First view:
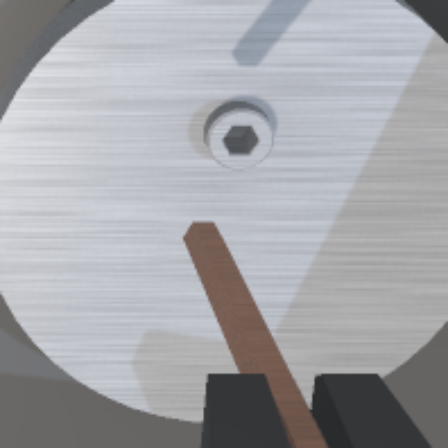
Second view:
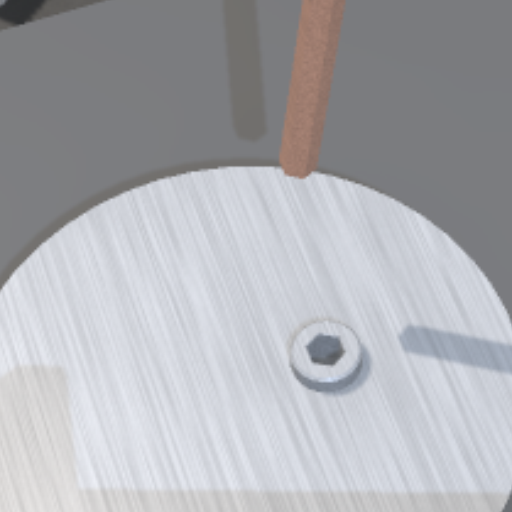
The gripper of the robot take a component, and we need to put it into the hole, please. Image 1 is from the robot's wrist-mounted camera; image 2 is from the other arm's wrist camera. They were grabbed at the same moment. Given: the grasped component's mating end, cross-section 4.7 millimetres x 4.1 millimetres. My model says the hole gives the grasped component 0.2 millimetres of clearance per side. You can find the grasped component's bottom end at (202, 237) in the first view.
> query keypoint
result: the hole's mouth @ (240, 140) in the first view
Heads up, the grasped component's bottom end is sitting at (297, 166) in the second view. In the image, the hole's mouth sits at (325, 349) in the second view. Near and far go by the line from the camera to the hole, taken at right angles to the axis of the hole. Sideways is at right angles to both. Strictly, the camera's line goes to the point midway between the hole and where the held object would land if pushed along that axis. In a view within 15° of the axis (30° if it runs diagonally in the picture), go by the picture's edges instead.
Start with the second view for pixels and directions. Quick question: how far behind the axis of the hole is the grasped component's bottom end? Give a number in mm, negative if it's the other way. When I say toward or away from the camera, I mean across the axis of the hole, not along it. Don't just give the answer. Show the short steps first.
The second view: tip at (297, 166), hole at (325, 349)
The first view: tip at (202, 237), hole at (240, 140)
Let g be the gap along the axis, d the offset away from the second view's camera, and s the offset to the right in the second view
s ≈ -1.9 mm
In the second view it looks 22.3 mm out along the axis: 0.52 g + 0.85 d + 0.01 s = 22.3
In the first view it looks 8.5 mm out along the axis: 0.47 g - 0.57 d - 0.67 s = 8.5
Solving: g = 27.1 mm, d = 9.7 mm
Final answer: 9.7

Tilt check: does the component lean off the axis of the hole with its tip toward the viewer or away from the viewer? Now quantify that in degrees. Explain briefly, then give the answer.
If it were straight, the component would be seen about 36° from end-on
It's seen about 39° from end-on
Its back end leans 39 - 36 = 3° away from the viewer, so its tip points toward the viewer
Final answer: Toward, 3 degrees

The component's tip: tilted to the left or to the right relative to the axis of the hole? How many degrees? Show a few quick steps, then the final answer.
Tip at (297, 166)
20 mm back along its center line: (315, 55)
If it were straight, that would be at (289, 61)
The difference has a component of 25.8 px to the right
At about 8.82 px/mm, that's 25.8 / 8.82 = 2.9 mm
Its back end leans asin(2.9 / 20) = 8° that way, so its tip points to the left
Final answer: Left, 8 degrees

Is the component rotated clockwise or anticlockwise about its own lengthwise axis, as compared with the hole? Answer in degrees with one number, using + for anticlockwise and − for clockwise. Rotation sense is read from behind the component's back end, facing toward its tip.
0
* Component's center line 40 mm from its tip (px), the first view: (284, 415)
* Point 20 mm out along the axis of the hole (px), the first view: (272, 213)
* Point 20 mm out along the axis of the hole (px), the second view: (320, 263)
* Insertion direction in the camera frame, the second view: [0.04, 0.57, 0.82]
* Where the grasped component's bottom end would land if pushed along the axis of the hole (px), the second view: (306, 287)
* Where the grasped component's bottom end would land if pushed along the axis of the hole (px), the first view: (169, 135)

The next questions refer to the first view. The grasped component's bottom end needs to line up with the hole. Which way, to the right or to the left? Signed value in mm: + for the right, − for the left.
8.8

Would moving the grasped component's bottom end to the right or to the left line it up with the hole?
Right
